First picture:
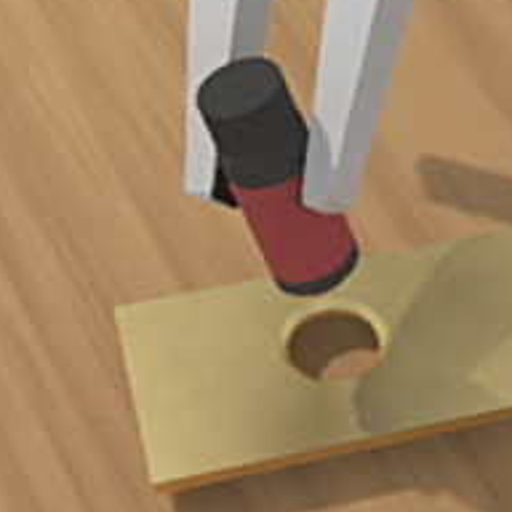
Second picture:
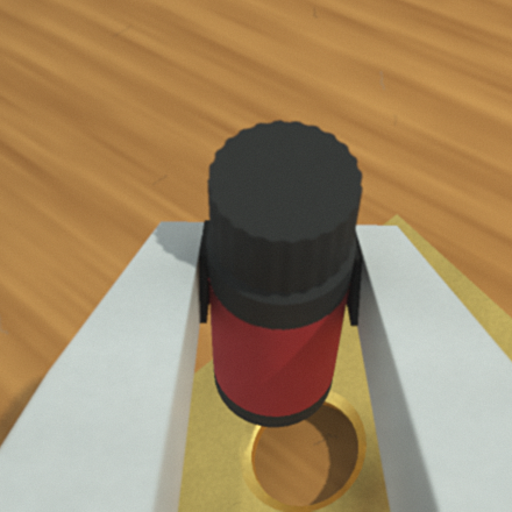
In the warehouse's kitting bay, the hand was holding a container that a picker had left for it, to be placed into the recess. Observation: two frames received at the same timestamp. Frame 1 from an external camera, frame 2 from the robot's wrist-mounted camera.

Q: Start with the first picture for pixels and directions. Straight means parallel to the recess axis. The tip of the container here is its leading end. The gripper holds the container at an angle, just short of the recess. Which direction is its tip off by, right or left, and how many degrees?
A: Right, 17.0 degrees
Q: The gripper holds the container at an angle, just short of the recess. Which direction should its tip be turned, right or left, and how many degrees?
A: Left, 17.0 degrees
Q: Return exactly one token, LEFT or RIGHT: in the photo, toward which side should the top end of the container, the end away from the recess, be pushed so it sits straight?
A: RIGHT
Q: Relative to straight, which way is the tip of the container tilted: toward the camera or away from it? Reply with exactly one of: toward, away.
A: toward
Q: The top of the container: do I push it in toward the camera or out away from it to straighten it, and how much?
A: In toward the camera, 6.5 degrees
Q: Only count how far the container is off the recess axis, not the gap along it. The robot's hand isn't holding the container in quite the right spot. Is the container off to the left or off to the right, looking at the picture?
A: It's off to the left.
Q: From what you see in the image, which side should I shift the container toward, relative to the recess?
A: The right
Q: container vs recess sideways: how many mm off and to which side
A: 3 mm, left
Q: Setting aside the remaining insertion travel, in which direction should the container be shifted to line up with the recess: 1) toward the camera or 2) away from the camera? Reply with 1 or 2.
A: 2
